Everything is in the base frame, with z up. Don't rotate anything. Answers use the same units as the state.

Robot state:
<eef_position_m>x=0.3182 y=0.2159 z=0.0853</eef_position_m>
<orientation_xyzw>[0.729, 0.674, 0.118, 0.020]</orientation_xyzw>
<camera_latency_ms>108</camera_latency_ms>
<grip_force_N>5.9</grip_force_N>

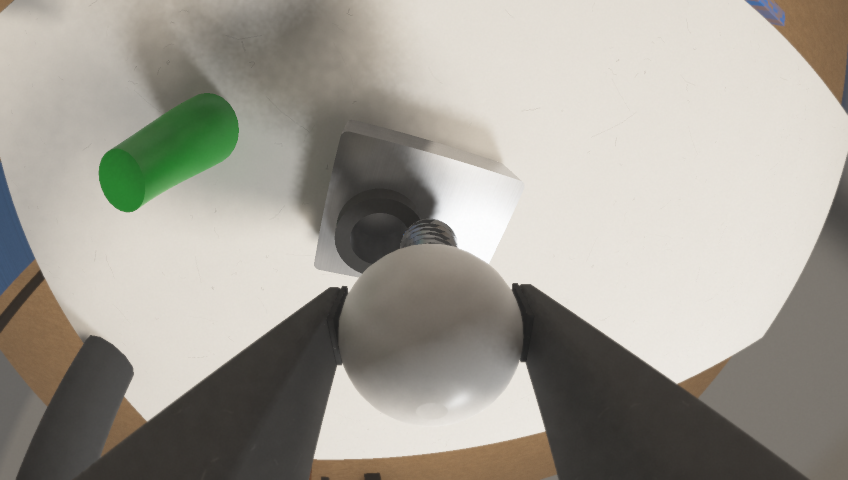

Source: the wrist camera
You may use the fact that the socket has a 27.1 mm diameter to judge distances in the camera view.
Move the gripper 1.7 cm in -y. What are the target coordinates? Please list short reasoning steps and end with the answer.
Now at x=0.3182 y=0.2159 z=0.0853
Move by x=0.0000 y=-0.0170 z=0.0000
x: 0.3182 + 0.0000 = 0.3182
y: 0.2159 - 0.0170 = 0.1989
z: 0.0853 + 0.0000 = 0.0853
Answer: x=0.3182 y=0.1989 z=0.0853
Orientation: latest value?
[0.729, 0.674, 0.118, 0.020]
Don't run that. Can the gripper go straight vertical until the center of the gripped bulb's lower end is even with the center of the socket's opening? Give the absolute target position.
x=0.3182 y=0.2159 z=0.0833
